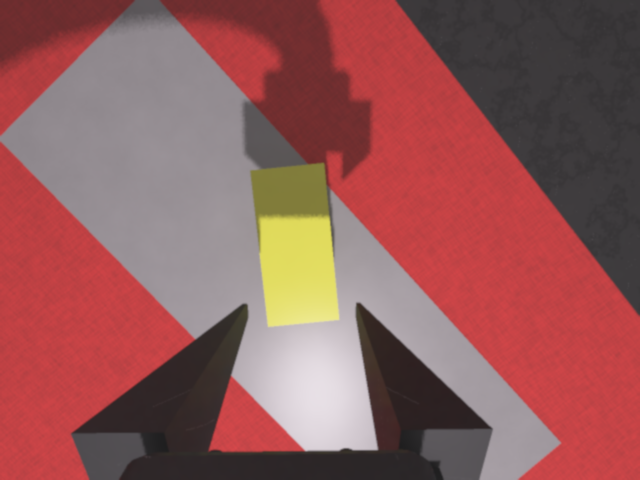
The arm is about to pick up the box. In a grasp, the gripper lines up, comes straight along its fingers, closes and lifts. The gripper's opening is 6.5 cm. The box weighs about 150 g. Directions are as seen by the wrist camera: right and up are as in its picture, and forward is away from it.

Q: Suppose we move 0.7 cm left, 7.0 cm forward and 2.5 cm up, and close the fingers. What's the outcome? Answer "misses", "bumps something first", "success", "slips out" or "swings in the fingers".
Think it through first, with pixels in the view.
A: Open fingertips: [261, 259] and [337, 259]
Their height above the table: 6.2 cm
Way in: clear.
The fingers overlap it by 2.8 cm from their tips.
Width at the pads: 5.7 cm
Once gripped, the pads press on it about 5° from head-on.
Weight: about 150 g
Center of mass: [299, 242]
The pads can hold that.
Answer: success
